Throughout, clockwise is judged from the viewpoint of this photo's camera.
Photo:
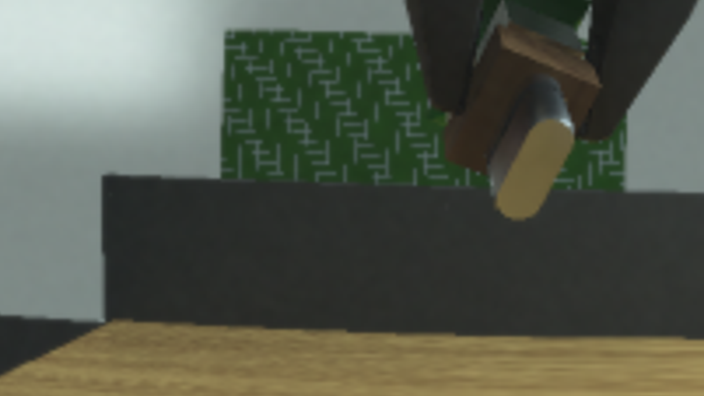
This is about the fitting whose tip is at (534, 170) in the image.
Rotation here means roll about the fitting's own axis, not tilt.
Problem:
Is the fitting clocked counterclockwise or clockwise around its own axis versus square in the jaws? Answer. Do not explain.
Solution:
Clockwise
